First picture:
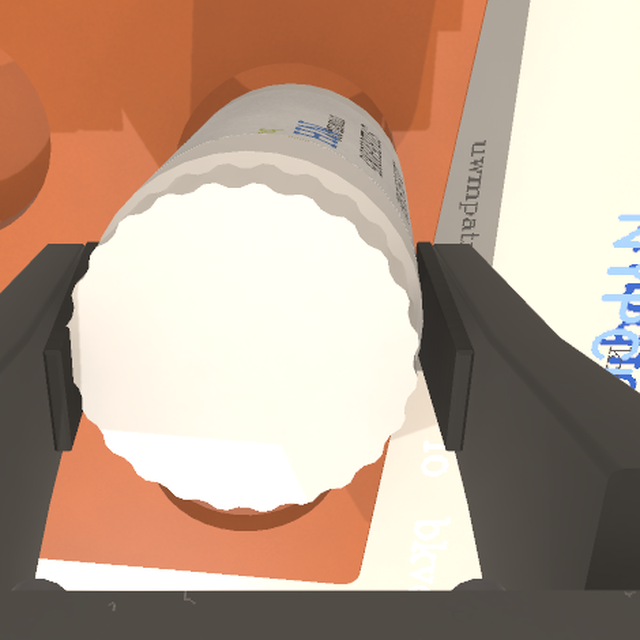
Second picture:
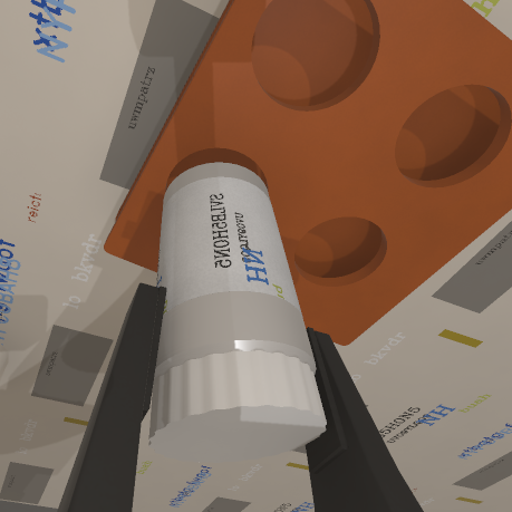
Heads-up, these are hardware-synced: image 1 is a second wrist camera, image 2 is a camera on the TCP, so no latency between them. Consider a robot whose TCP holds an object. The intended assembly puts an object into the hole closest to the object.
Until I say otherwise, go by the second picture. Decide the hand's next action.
Tilt the object's rear end 3.6° left and 9.1° toward the camera, pivoting on its leading end. Shift the object 2 mm away from the camera. Then slide it straight in.
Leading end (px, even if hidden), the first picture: (292, 196)
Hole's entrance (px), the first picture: (286, 175)
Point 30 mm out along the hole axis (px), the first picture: (291, 224)
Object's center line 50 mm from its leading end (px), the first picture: (270, 263)
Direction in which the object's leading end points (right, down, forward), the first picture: [0.11, -0.35, 0.93]
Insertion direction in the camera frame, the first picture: [-0.01, -0.46, 0.89]
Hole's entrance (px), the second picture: (216, 194)
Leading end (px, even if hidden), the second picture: (216, 201)
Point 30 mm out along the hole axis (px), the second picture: (217, 233)
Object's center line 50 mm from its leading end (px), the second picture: (225, 297)
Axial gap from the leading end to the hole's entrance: 9 mm
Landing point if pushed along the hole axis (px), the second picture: (216, 191)
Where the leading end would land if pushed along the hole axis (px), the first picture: (290, 181)
